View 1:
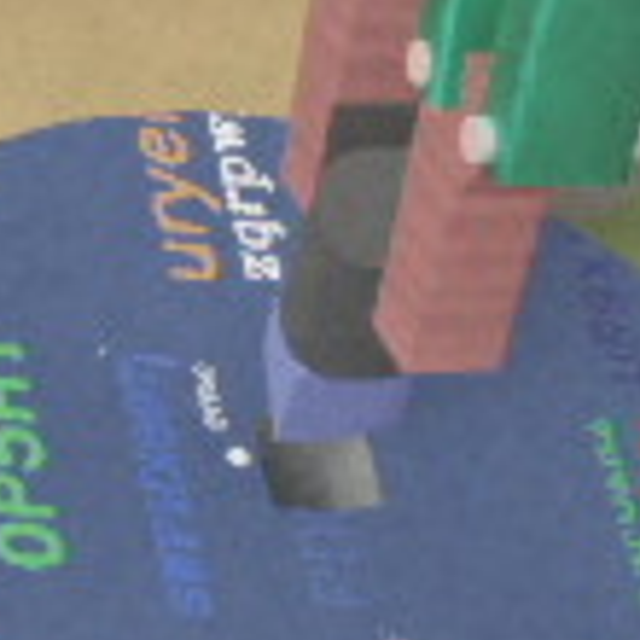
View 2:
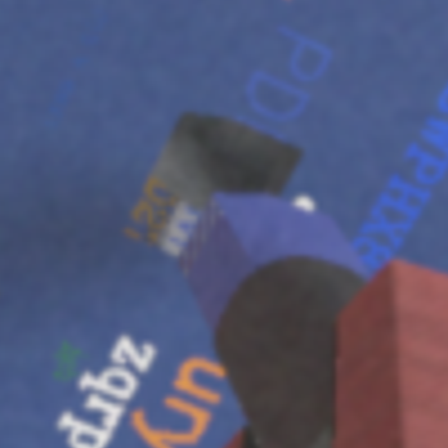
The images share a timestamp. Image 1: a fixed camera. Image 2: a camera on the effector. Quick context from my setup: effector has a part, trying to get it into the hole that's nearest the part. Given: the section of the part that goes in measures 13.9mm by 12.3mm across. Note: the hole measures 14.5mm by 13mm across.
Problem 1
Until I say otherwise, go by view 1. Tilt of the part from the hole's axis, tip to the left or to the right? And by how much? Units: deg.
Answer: right, 8°

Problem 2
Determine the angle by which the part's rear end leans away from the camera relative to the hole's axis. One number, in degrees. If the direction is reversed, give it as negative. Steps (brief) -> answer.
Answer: Tip at (331, 390)
30 mm back along its center line: (376, 256)
If it were straight, that would be at (454, 221)
The difference has a component of 60.2 px nearer to the camera
At about 6.16 px/mm, that's 60.2 / 6.16 = 9.8 mm
Its rear end leans asin(9.8 / 30) = 19° that way, so its tip points further from the camera
So: -19

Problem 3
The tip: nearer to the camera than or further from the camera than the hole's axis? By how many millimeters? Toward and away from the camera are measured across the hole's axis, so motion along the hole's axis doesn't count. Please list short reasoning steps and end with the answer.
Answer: View 1: tip at (331, 390), hole at (317, 465)
View 2: tip at (250, 244), hole at (224, 169)
Let g be the gap along the axis, d the offset away from view 1's camera, and s the offset to the right in view 1
s ≈ -3.8 mm
In view 1 it looks 7.5 mm out along the axis: 0.72 g + 0.69 d = 7.5
In view 2 it looks 4.5 mm across the axis (right is positive): -0.81 d - 0.59 s = 4.5
Solving: g = 13.1 mm, d = -2.8 mm
So: nearer, 2.8 mm
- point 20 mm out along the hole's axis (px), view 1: (396, 358)
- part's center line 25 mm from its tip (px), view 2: (325, 374)
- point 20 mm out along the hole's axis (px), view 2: (204, 258)
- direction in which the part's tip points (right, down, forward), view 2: [-0.37, -0.45, 0.82]
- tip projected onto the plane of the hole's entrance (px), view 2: (259, 187)
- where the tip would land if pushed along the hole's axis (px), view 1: (280, 459)
